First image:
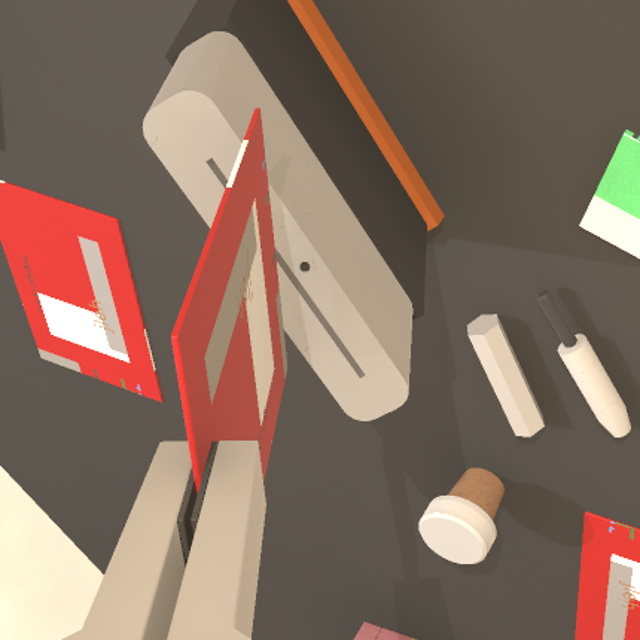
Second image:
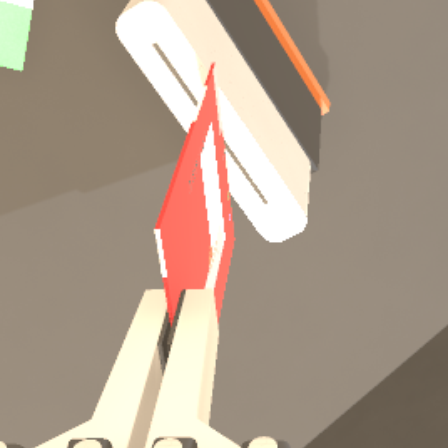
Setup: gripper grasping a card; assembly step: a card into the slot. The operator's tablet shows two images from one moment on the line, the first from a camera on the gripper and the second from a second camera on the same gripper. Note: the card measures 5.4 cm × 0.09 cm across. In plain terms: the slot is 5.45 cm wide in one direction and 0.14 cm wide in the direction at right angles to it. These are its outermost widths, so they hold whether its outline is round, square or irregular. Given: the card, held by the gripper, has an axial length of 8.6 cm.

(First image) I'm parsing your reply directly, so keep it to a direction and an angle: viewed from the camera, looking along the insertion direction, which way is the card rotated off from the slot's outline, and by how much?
clockwise 29°

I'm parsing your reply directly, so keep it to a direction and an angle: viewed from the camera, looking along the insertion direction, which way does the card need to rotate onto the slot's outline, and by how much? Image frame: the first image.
counterclockwise 29°

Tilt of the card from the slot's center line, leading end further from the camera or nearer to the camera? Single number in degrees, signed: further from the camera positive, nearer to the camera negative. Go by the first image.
1

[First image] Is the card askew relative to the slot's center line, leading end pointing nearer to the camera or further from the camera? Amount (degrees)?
1 deg further

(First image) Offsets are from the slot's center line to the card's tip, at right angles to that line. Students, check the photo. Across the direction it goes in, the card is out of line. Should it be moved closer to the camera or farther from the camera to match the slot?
Farther

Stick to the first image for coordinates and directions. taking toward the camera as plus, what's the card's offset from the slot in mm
+6.3 mm
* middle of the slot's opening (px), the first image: (290, 274)
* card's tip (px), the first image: (272, 245)
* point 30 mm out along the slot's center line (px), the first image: (272, 349)
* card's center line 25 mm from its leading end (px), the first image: (256, 304)
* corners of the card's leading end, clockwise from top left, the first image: (256, 115), (261, 114), (287, 360), (282, 360)
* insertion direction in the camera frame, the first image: [-0.01, -0.58, 0.81]
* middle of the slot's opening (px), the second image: (213, 128)
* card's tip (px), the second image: (224, 156)
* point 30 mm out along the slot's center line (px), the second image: (198, 177)
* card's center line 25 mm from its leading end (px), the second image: (213, 199)
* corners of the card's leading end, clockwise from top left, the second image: (212, 67), (216, 67), (234, 234), (231, 235)
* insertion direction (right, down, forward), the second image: [-0.01, -0.58, 0.81]
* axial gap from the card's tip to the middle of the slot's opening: 0.23 cm
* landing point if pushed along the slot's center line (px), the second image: (225, 152)
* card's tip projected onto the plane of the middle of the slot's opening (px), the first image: (274, 239)
